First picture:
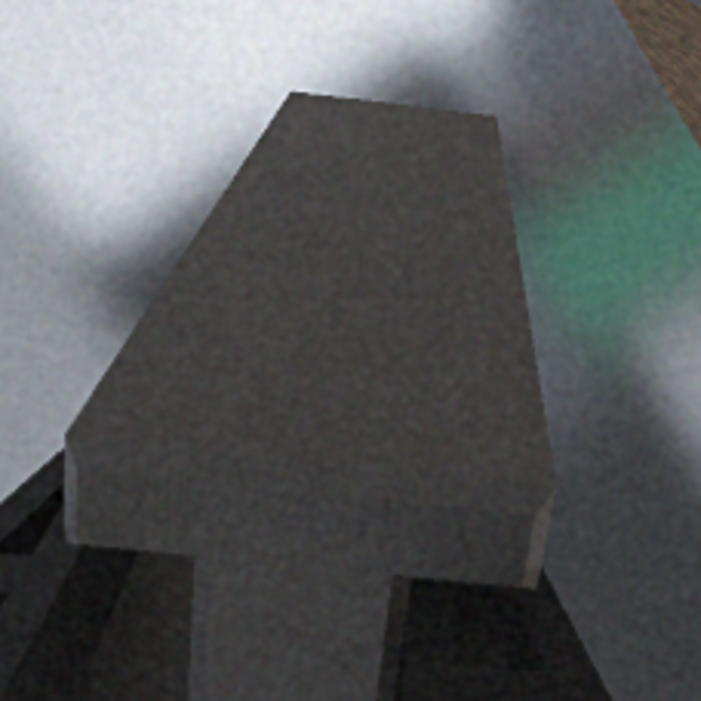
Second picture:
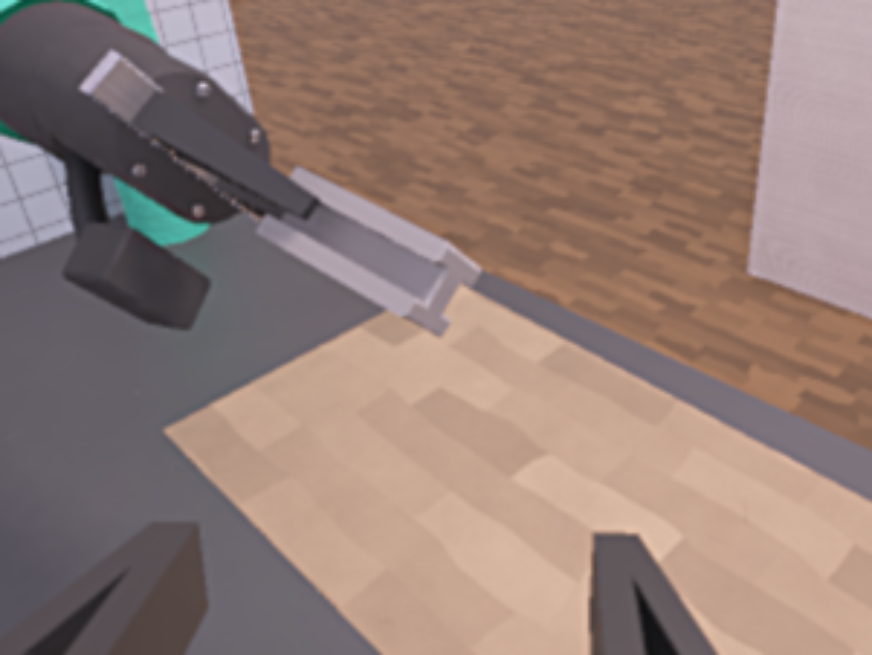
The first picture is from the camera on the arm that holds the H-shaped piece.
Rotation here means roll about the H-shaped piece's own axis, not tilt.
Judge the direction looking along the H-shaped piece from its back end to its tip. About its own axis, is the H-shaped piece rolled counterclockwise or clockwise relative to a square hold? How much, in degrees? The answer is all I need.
clockwise, 5°
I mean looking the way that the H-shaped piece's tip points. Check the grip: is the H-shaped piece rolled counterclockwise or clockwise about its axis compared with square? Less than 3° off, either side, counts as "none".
clockwise
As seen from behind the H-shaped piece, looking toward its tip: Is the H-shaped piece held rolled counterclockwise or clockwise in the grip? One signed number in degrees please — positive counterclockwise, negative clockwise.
-5
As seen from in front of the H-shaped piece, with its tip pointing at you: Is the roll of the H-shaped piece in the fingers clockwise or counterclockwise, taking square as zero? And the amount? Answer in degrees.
counterclockwise, 5°
